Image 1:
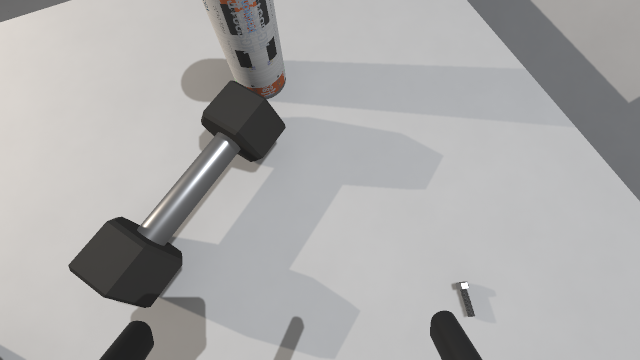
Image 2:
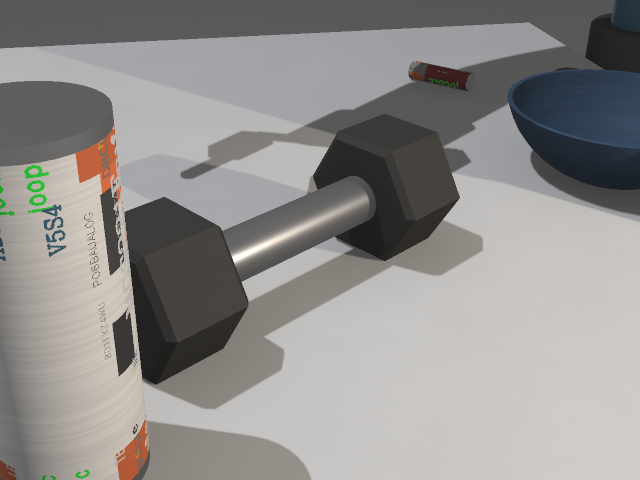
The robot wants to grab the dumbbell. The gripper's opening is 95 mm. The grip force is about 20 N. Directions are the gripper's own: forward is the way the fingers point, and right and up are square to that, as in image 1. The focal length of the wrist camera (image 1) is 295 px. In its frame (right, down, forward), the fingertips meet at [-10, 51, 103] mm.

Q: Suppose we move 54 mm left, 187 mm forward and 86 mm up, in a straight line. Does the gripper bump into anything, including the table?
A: No.
